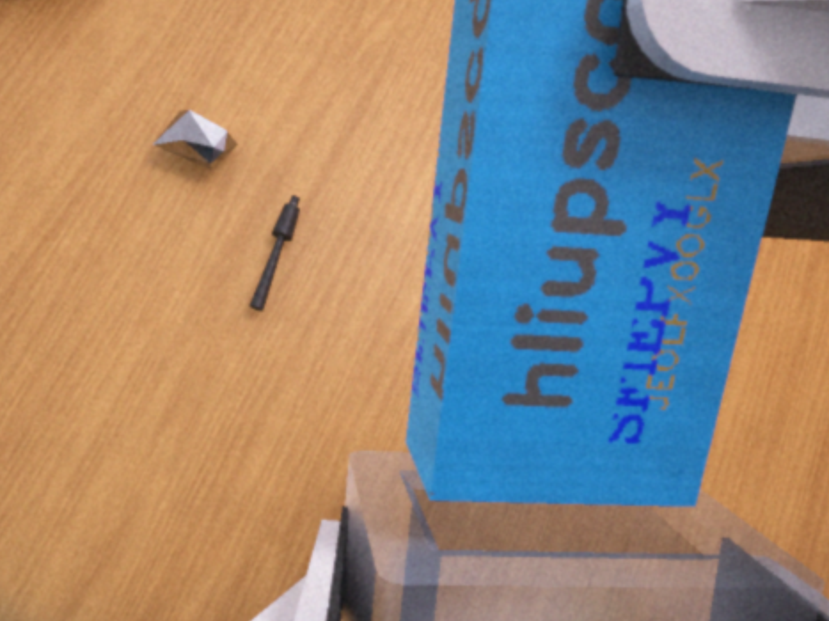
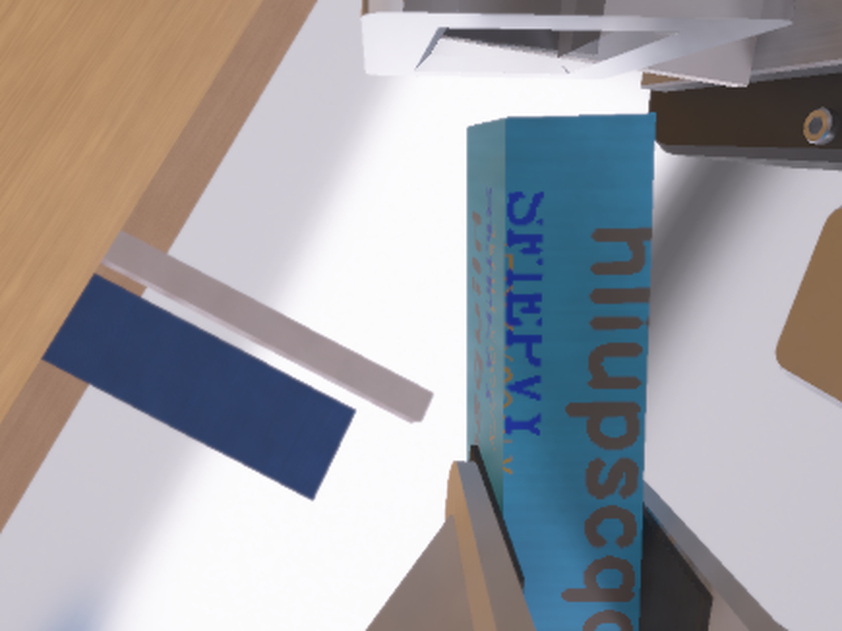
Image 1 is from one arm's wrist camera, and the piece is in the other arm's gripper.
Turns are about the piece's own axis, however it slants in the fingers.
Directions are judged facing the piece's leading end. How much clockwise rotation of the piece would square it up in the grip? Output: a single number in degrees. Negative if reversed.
0
